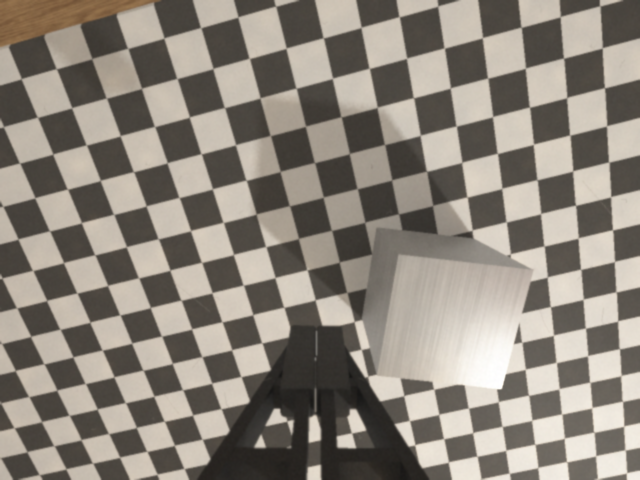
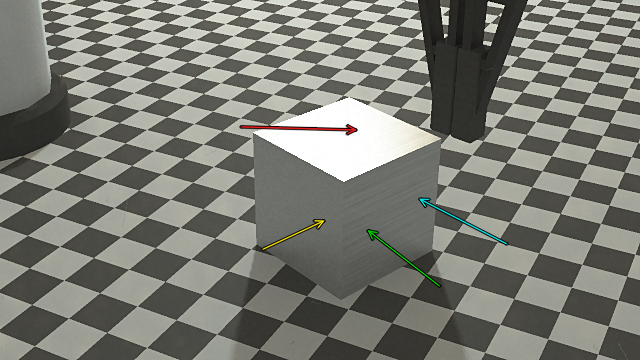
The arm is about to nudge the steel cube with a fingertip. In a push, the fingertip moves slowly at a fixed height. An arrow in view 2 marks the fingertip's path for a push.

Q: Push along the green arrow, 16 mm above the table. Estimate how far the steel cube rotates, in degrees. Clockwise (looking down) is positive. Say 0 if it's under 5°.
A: 0
